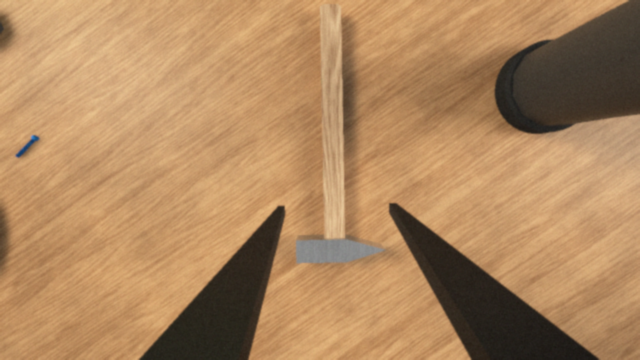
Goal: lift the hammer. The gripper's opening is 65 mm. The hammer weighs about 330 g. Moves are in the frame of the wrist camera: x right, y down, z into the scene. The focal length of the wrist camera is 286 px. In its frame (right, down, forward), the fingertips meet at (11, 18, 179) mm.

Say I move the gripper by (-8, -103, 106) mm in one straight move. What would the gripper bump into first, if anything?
Nothing
